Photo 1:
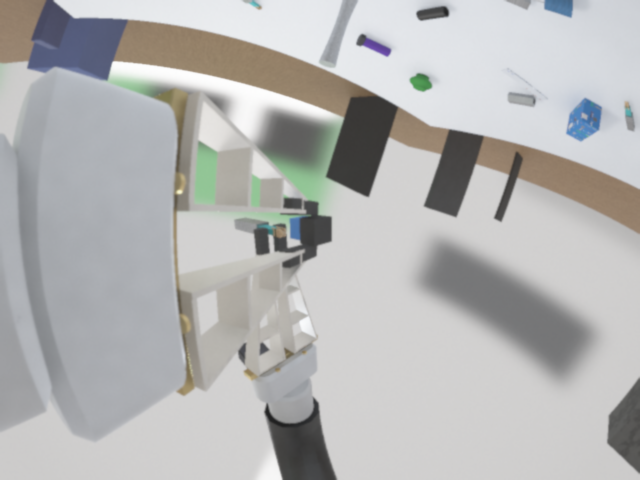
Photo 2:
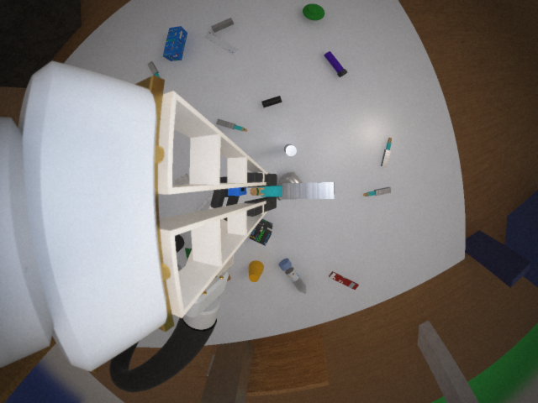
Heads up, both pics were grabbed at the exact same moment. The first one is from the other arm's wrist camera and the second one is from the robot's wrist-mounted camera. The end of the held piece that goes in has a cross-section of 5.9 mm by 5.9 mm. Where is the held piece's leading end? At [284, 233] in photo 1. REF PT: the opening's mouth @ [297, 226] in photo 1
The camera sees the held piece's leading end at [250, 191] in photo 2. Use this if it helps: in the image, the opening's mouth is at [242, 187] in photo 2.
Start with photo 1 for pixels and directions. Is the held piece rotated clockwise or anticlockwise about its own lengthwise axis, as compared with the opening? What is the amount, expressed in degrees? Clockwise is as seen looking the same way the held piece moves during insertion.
Hard to tell from this view: probably between 7.0 degrees clockwise and 29.0 degrees anticlockwise. A closer look or another angle would help.
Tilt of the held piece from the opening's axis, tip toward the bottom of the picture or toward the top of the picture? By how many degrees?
1.2 degrees down
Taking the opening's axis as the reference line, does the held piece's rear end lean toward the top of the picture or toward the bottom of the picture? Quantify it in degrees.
1.2 degrees up
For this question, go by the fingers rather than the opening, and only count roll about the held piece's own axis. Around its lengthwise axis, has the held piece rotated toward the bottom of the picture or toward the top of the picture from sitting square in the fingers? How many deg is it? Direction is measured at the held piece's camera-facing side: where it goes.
Can't tell exactly from this view: somewhere between 9.0 degrees up and 27.0 degrees down. A closer look or another angle would help.
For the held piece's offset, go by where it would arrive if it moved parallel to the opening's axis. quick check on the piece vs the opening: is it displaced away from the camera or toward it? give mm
toward the camera, 1.6 mm
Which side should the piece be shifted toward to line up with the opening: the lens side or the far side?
the far side
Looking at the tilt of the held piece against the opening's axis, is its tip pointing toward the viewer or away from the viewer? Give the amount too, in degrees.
2.8 degrees toward
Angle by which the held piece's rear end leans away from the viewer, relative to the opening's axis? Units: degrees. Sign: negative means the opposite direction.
+2.8
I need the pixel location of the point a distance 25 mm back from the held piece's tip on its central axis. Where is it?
[265, 228]
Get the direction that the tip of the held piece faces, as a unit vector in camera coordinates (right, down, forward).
[0.71, 0.16, -0.68]
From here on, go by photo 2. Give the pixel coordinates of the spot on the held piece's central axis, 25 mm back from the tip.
[279, 191]
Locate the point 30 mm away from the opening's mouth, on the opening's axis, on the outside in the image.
[276, 188]
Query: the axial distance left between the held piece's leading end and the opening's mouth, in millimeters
10.0
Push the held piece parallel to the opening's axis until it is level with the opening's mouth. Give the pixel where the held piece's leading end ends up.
[239, 191]
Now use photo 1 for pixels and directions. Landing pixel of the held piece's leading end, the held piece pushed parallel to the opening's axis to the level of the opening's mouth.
[294, 235]
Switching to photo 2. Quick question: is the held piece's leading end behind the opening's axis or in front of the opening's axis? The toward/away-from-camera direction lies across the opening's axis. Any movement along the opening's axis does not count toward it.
in front
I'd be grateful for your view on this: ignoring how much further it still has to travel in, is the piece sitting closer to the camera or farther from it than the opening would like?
closer
